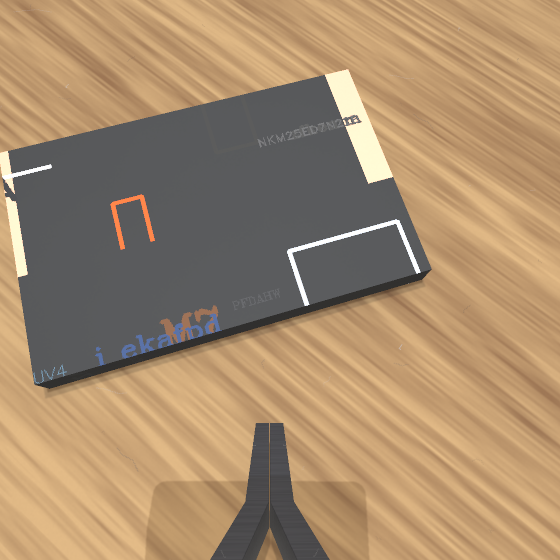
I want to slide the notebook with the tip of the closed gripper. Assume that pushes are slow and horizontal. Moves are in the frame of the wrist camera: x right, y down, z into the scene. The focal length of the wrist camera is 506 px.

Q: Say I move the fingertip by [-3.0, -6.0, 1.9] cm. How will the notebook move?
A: It slides, and turns clockwise by about 15° (seen from above).
